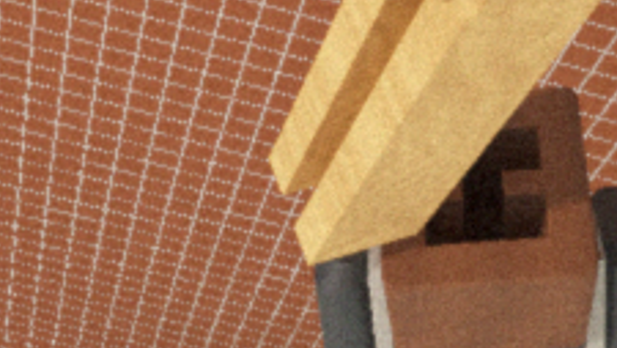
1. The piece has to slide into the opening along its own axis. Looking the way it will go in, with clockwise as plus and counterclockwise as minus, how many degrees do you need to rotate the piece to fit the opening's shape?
+19.1°
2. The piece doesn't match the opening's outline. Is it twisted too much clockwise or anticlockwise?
anticlockwise
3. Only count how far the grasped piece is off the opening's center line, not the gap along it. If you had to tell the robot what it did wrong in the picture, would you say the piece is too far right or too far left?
I'd say it's too far left.
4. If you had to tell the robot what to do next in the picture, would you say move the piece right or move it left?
I'd say move it right.
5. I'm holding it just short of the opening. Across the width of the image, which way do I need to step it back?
To the right.
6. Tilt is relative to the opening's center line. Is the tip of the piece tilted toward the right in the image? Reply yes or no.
no
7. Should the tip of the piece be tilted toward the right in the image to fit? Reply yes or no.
yes
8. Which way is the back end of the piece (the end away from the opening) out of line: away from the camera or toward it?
Toward it
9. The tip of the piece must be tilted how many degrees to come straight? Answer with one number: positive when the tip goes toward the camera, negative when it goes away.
+3.7°
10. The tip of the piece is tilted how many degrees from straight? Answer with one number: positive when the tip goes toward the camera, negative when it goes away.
-3.7°
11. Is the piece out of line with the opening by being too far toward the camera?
Yes
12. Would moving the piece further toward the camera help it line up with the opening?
No
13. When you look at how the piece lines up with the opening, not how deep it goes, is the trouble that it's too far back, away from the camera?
No
